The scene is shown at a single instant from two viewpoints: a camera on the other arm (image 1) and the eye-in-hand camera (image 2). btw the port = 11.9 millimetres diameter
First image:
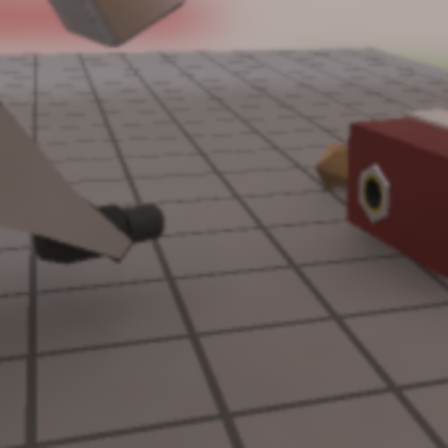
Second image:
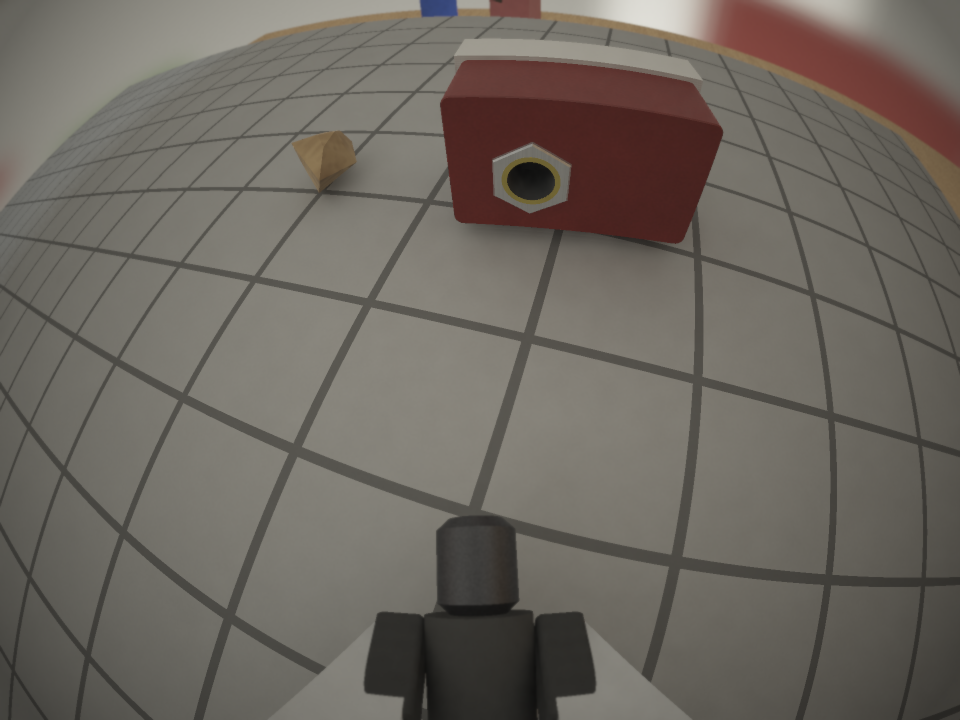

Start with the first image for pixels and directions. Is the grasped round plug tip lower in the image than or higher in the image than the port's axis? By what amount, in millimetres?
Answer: 0.8 mm higher
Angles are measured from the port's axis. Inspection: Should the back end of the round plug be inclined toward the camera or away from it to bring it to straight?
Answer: The back end should be inclined 9° away from the camera.
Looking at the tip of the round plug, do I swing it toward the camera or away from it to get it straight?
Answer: Toward
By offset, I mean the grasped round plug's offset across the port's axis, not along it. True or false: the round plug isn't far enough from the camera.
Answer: False
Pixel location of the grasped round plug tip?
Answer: (159, 220)
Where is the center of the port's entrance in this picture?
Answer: (373, 193)
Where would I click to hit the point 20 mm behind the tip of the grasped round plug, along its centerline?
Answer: (99, 231)
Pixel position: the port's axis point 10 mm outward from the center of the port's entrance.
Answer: (348, 197)
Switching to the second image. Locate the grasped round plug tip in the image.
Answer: (475, 519)
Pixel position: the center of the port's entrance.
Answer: (531, 181)
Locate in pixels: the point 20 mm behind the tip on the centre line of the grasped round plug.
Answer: (480, 653)
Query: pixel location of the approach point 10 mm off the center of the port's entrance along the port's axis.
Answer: (528, 206)
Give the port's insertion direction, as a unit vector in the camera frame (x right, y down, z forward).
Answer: [0.14, -0.86, 0.49]
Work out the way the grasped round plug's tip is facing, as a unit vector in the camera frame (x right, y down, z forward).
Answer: [-0.03, -0.87, 0.50]
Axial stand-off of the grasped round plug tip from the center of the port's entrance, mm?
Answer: 77.7 mm
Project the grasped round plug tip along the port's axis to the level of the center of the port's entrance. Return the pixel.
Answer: (521, 181)
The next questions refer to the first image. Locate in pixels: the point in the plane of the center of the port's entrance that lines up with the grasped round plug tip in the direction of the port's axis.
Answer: (369, 192)
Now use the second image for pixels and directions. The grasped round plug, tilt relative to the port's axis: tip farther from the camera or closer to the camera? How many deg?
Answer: 0°
